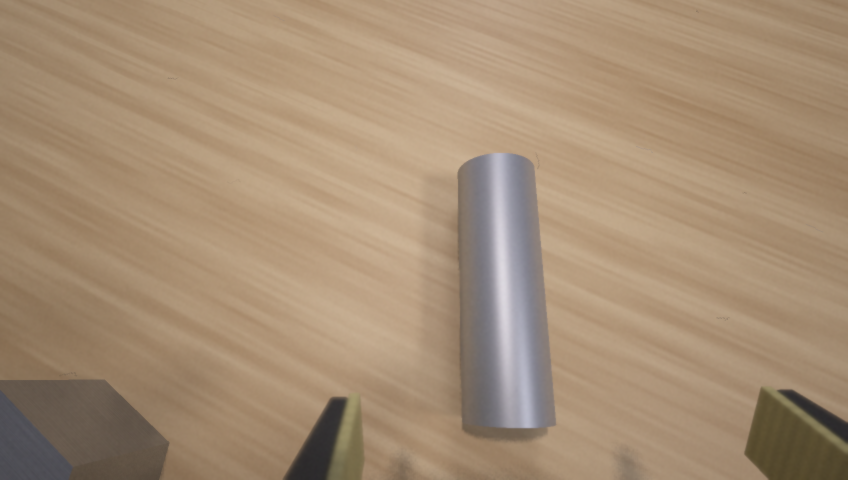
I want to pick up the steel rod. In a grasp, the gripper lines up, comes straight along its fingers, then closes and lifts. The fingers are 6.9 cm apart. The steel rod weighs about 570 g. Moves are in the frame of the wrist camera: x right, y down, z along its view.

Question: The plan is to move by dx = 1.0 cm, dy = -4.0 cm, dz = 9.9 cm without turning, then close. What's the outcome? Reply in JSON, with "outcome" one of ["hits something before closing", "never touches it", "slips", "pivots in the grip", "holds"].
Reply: {"outcome": "holds"}

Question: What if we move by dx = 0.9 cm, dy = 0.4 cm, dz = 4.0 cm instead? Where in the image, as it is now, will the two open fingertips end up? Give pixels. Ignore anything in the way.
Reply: (418, 374) and (669, 370)

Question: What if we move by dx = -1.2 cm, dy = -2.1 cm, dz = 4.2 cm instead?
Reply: (342, 283) and (587, 279)

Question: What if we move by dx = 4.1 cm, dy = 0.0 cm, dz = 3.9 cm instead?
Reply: (532, 361) and (784, 357)

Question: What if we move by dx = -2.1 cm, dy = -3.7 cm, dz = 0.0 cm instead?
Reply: (242, 217) and (630, 210)
